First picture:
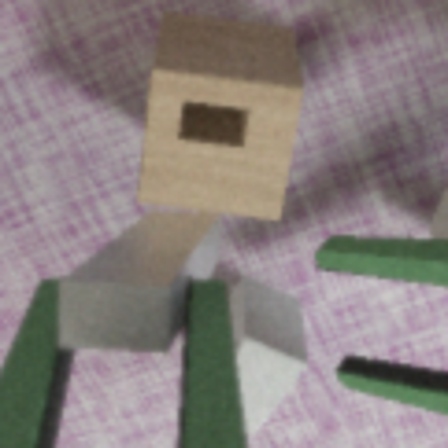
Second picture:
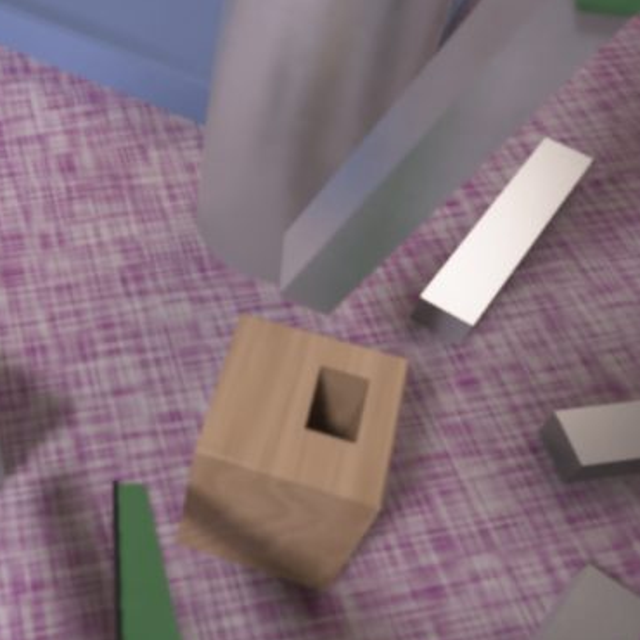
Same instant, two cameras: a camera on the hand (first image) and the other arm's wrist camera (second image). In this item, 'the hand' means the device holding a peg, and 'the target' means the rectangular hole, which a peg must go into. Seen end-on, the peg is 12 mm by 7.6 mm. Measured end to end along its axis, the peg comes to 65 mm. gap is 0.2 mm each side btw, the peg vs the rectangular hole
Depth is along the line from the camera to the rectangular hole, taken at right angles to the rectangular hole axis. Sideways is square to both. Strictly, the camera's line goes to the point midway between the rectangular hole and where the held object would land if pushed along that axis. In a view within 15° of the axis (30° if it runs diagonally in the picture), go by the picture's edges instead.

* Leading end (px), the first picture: (185, 233)
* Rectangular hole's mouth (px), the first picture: (213, 124)
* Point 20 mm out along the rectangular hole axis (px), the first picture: (212, 171)
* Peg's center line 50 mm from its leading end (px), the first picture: (136, 290)
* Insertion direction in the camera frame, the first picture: [0.00, -0.44, 0.90]
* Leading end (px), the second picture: (305, 274)
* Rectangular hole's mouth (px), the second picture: (337, 403)
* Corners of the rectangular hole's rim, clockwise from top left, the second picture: (320, 365), (370, 379), (356, 444), (304, 428)
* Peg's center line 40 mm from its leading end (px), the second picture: (528, 32)
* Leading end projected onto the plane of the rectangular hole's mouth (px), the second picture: (275, 369)
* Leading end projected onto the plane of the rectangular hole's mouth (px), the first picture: (190, 173)

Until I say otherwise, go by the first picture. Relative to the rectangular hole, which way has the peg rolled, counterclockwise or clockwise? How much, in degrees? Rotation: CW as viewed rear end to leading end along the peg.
Counterclockwise, 8°

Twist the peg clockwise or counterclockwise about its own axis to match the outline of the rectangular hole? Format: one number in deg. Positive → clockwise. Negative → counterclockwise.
+8

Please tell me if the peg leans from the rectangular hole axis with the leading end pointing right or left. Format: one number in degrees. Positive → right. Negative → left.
+6

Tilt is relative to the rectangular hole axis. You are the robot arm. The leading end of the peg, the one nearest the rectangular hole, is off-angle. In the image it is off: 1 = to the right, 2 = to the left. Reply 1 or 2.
1

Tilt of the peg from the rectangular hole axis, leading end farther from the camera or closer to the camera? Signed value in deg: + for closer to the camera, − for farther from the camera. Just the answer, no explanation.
-21

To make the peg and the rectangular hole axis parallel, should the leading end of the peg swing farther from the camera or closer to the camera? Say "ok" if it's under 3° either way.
Closer

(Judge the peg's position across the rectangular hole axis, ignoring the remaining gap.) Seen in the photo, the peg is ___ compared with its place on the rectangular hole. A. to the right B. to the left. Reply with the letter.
B

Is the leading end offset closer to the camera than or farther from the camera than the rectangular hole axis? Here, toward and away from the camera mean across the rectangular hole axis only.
Farther

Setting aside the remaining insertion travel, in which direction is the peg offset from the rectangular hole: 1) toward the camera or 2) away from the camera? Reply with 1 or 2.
2

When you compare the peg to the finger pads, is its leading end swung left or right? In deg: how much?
Right, 5°
